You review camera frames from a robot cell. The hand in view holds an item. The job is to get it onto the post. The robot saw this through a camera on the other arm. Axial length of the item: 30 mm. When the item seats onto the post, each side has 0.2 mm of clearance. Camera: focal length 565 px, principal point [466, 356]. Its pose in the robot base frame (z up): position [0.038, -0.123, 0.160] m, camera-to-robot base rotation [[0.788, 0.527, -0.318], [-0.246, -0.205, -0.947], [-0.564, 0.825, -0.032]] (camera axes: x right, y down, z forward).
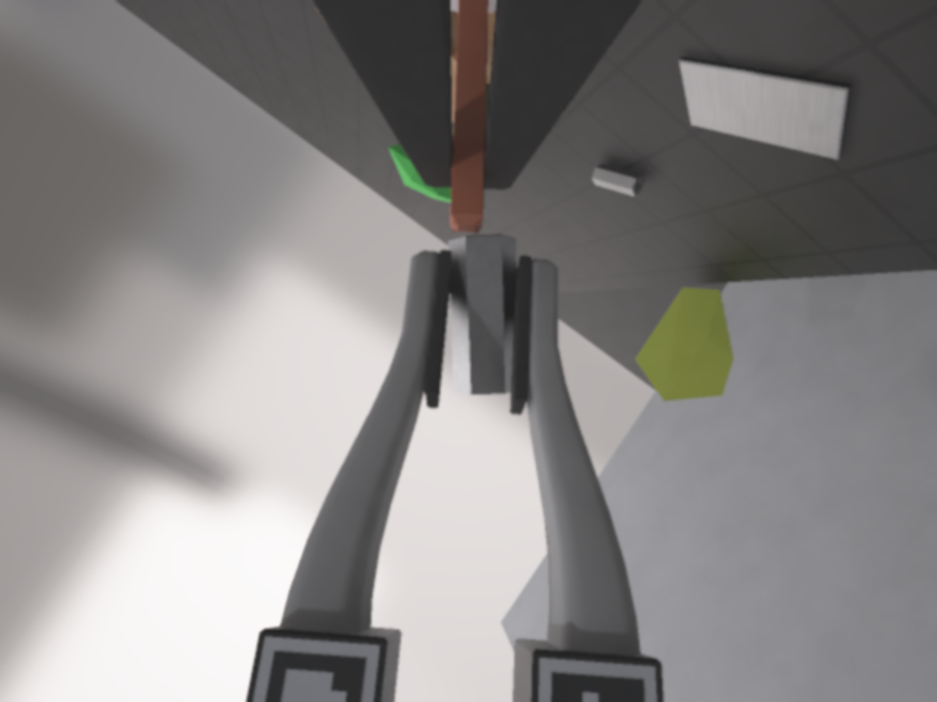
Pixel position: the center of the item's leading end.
[481, 238]
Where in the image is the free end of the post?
[466, 228]
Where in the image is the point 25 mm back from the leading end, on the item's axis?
[485, 365]
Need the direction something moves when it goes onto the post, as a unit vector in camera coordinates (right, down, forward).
[0.03, -0.98, 0.20]
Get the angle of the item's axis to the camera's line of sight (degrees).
84 degrees
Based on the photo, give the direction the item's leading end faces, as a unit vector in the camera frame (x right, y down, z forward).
[-0.03, -0.99, -0.10]
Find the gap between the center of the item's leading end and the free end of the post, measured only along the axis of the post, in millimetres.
2.0 mm
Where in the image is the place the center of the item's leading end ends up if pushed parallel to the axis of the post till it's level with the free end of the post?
[482, 228]
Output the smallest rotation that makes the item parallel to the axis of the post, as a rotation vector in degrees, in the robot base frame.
[-15, 1, 10]
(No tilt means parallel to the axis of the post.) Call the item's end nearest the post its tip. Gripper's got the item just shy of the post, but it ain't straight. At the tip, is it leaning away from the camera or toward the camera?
Toward
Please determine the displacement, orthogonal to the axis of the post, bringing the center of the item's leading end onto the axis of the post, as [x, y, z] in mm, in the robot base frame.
[-2.5, 0.7, 1.7]
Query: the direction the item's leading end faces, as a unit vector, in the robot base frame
[-0.52, 0.30, -0.80]
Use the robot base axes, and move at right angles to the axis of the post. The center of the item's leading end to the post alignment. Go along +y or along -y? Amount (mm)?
+y, 0.7 mm
